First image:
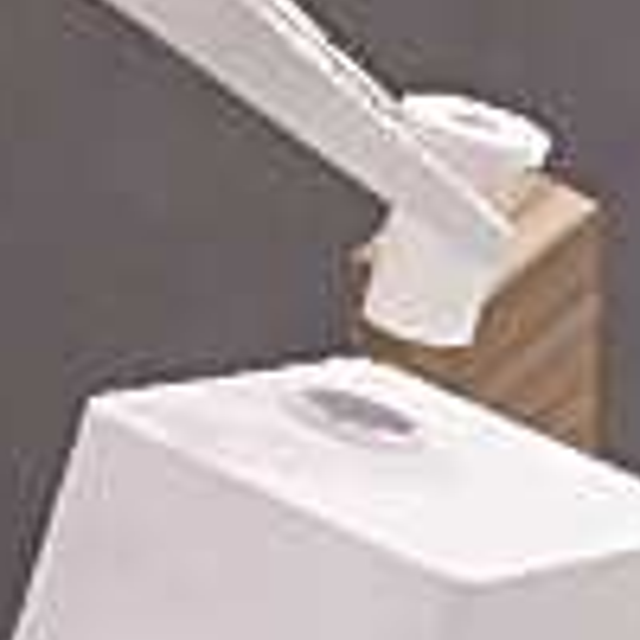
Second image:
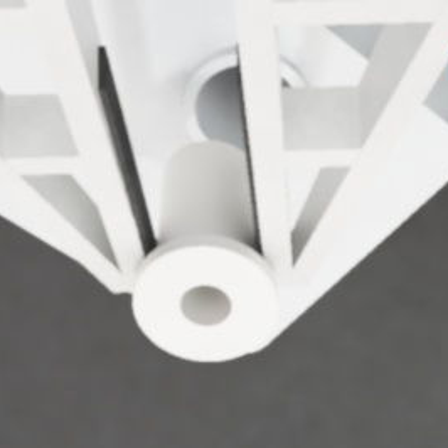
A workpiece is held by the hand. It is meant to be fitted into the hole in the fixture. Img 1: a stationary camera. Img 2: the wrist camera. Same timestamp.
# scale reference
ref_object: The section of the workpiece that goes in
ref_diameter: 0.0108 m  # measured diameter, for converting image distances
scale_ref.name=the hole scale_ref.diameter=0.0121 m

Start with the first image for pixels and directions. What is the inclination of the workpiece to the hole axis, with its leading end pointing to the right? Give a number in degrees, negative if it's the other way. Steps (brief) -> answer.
Leading end at [416, 325]
20 mm back along its center line: [472, 130]
If it were straight, that would be at [479, 131]
The difference has a component of 6.7 px to the left
At about 10.42 px/mm, that's 6.7 / 10.42 = 0.6 mm
Its tail end leans asin(0.6 / 20) = 2° that way, so its leading end points to the right
Final answer: +2

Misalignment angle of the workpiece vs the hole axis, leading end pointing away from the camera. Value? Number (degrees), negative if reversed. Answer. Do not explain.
+1

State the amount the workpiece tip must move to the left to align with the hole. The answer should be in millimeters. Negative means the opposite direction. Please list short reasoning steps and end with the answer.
Leading end at [416, 325], hole at [358, 410]
Gap along the axis ≈ 10.7 mm
Pushed straight in, it lands at [382, 427]
Its miss has a component of 28.5 px to the right
Scale that way ≈ 10.32 px/mm
Offset = 28.5 / 10.32 = 2.8 mm
Final answer: +2.8

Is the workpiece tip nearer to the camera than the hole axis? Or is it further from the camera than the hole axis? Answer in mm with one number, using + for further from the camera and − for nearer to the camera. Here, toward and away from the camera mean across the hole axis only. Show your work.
The first image: leading end at [416, 325], hole at [358, 410]
The second image: leading end at [210, 183], hole at [247, 111]
Let g be the gap along the axis, d the offset away from the first image's camera, and s the offset to the right in the first image
s ≈ 2.8 mm
In the first image it looks 9.5 mm out along the axis: 0.97 g + 0.24 d = 9.5
In the second image it looks -4.1 mm across the axis (right is positive): 0.97 d - 0.24 s = -4.1
Solving: g = 10.7 mm, d = -3.5 mm
Final answer: -3.5
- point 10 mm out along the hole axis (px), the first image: [389, 314]
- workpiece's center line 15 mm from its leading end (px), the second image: [207, 268]
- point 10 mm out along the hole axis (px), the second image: [248, 165]
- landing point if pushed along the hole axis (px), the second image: [211, 124]

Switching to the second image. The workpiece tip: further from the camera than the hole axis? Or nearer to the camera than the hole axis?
further
